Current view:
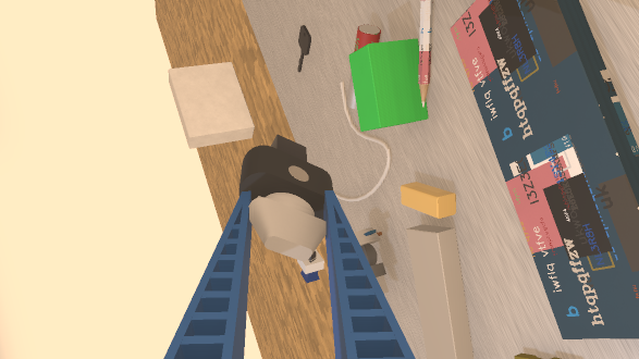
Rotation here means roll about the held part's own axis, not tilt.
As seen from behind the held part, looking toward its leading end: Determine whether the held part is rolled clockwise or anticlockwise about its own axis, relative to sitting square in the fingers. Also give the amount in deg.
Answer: 27° clockwise

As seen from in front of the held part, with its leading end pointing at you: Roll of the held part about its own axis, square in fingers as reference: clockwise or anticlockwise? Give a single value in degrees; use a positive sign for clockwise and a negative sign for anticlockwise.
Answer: -27

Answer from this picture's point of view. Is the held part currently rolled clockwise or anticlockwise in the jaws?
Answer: clockwise
